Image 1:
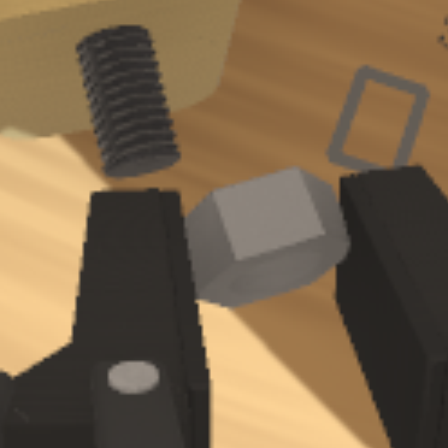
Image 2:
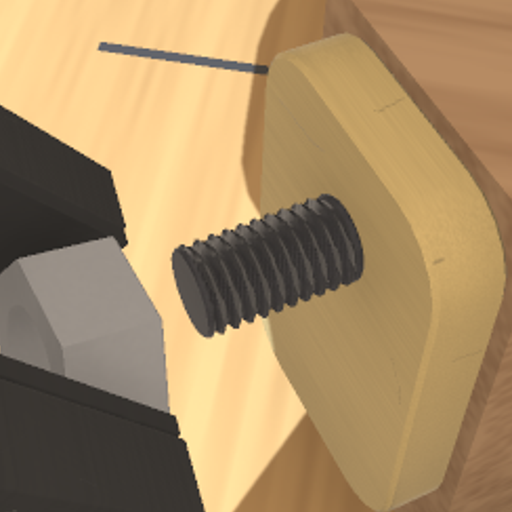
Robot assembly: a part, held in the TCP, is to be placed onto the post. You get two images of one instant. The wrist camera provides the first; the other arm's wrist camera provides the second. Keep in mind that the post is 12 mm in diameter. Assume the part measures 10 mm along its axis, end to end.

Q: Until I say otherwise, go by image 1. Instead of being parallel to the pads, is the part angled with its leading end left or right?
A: Left
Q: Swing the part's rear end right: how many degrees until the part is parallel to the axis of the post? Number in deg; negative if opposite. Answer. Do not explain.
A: -3.8
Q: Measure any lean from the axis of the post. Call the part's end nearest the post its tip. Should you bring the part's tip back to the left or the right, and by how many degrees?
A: The right, 3.8°
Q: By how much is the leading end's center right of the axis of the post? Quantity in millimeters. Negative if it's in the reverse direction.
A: 12.9
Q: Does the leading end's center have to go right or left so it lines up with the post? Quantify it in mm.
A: Left, 12.9 mm
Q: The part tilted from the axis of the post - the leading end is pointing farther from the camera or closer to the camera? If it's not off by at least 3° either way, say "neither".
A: Farther
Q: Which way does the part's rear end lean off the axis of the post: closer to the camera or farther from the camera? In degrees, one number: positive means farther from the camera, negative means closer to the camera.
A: -12.1
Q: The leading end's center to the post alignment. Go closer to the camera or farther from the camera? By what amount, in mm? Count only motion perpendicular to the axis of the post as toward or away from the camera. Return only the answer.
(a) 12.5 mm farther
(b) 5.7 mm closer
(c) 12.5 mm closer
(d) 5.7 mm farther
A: a
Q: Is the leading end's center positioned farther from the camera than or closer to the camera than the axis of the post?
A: Closer
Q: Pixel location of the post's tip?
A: (143, 167)
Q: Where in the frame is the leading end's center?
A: (251, 207)
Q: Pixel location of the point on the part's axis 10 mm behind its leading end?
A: (275, 272)
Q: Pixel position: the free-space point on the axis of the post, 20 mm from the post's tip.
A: (174, 296)
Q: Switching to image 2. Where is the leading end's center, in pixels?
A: (124, 338)
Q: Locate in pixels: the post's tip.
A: (189, 294)
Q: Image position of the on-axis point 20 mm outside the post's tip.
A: (29, 354)
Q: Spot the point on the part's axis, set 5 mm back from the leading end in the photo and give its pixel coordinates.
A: (79, 351)
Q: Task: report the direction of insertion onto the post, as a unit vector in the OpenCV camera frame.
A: [0.90, -0.32, 0.30]
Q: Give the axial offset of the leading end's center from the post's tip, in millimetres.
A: 12.0 mm
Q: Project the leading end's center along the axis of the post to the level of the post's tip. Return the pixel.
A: (231, 297)
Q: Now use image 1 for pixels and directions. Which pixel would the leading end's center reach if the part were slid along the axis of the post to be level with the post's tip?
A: (228, 124)
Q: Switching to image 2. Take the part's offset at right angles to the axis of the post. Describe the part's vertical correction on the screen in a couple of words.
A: Move it up
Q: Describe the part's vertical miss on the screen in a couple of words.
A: Too far down
